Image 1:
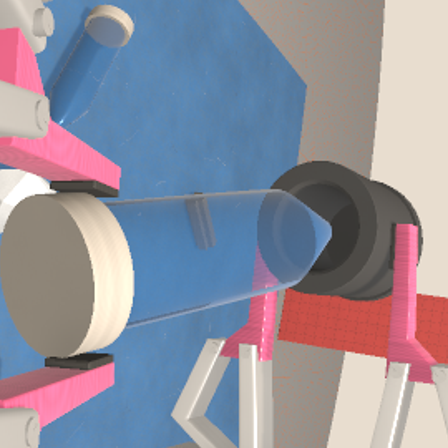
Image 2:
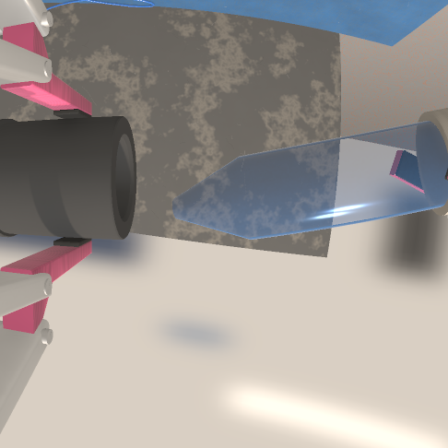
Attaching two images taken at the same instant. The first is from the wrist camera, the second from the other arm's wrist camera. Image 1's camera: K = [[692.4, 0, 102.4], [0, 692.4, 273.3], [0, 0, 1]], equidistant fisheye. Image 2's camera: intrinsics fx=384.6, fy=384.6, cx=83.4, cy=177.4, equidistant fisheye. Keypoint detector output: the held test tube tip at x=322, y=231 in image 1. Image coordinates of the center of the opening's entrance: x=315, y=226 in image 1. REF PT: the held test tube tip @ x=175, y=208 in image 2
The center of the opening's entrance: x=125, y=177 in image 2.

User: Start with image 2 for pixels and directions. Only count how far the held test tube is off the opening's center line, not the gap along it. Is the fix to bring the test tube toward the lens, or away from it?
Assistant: Away from the lens, 3 mm.

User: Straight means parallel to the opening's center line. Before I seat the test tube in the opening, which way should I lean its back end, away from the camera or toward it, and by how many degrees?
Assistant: Away from the camera, by 12 degrees.

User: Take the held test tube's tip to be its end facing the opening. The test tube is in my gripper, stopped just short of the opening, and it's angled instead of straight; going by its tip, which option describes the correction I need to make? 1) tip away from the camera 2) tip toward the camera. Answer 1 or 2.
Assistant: 2

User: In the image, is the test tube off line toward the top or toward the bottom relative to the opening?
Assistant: Toward the bottom
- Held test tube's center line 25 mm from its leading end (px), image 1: x=275, y=239
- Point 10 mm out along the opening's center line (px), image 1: x=303, y=223
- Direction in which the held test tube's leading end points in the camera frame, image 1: [0.77, -0.13, 0.62]
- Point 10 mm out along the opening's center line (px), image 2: x=152, y=177
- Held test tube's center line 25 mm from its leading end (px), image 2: x=244, y=198
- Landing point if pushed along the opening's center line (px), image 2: x=123, y=207
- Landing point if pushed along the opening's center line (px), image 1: x=343, y=237
